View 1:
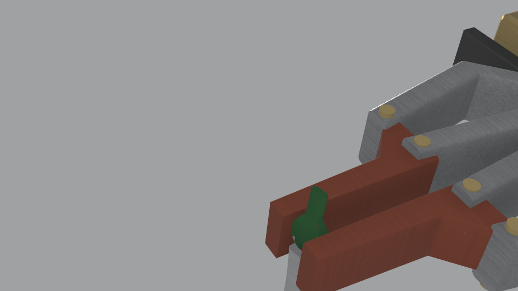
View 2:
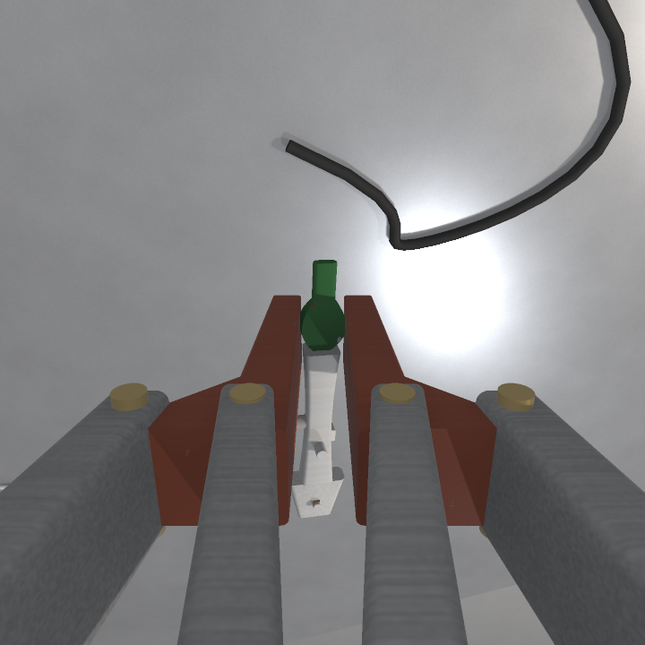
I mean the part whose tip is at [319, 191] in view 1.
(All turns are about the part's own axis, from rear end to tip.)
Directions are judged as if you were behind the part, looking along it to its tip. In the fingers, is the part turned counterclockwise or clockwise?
Clockwise
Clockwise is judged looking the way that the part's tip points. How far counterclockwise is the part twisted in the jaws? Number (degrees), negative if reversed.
-12
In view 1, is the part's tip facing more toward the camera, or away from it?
Toward
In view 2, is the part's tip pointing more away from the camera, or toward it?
Toward
